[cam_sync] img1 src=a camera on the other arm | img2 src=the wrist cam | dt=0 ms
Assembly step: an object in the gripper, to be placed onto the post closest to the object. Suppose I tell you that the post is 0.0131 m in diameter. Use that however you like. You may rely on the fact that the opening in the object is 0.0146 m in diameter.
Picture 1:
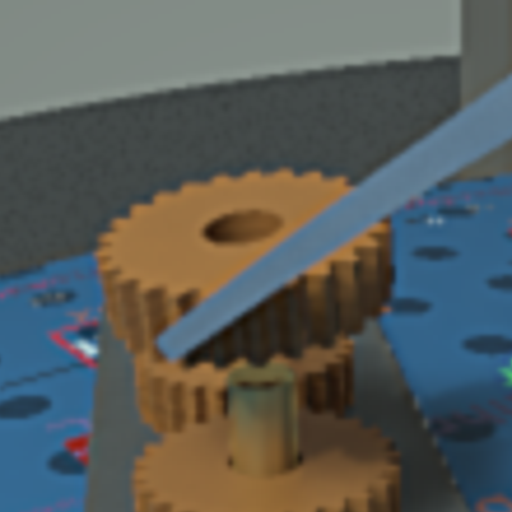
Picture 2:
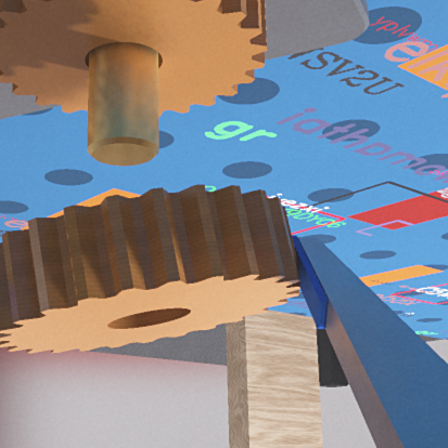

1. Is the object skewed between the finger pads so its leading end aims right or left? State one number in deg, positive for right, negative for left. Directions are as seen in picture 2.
-10
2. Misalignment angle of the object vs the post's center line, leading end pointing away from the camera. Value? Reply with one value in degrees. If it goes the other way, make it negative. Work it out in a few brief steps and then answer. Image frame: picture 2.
If it were straight, the object would be seen about 75° from end-on
It's seen about 75° from end-on
Its back end leans 75 - 75 = 0°
Final answer: 0
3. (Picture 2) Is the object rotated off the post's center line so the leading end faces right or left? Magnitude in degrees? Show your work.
Leading end at (135, 240)
10 mm back along its center line: (145, 295)
If it were straight, that would be at (134, 296)
The difference has a component of 10.0 px right
At about 5.79 px/mm, that's 10.0 / 5.79 = 1.7 mm
Its back end leans asin(1.7 / 10) = 10° that way, so its leading end points left
Final answer: left, 10°
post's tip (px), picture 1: (260, 371)
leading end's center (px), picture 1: (251, 295)
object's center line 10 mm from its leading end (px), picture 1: (245, 247)
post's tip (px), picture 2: (123, 155)
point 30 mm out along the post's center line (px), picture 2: (122, 318)
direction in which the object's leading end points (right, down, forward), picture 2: [-0.17, -0.94, 0.28]
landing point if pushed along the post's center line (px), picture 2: (135, 154)
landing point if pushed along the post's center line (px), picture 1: (256, 376)
